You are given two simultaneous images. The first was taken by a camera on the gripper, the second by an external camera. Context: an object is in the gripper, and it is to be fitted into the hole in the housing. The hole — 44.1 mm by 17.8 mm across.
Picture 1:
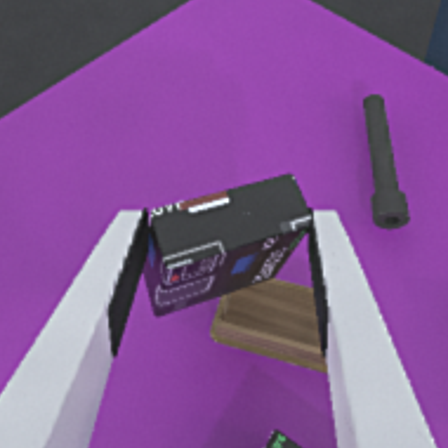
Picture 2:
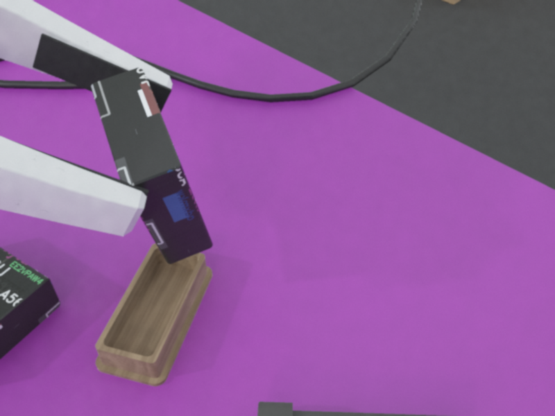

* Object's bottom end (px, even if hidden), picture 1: [210, 272]
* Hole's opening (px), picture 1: [286, 311]
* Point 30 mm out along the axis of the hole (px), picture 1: [287, 274]
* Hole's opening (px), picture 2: [153, 297]
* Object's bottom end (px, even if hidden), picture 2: [173, 208]
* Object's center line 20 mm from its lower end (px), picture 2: [158, 176]
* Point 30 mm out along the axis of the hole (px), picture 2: [140, 241]
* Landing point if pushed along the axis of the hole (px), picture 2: [179, 243]
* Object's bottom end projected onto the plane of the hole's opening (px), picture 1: [214, 295]
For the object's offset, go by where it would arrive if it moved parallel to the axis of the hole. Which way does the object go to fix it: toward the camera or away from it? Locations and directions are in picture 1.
Toward the camera, 7.8 mm.
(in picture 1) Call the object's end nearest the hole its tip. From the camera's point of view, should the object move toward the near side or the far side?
Toward the near side.
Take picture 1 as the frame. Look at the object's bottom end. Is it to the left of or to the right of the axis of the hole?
Left
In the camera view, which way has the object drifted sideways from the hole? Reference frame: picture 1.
To the left
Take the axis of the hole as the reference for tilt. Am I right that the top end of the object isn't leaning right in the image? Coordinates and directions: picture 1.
No
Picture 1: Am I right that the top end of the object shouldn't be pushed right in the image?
Yes
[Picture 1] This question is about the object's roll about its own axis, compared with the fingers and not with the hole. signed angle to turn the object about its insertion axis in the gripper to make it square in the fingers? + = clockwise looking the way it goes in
+21°
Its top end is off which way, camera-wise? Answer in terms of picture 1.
Toward the camera.
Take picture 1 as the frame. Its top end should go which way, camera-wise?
Away from the camera.
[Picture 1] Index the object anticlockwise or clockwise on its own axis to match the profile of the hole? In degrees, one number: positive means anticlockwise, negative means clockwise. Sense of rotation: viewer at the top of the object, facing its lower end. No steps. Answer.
-37
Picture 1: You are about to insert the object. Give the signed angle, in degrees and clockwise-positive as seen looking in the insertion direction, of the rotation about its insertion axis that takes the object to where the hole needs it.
+37°
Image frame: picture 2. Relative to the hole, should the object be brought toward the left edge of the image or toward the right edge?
It should be brought toward the left edge.
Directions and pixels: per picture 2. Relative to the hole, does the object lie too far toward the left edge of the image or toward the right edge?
It lies too far toward the right edge.
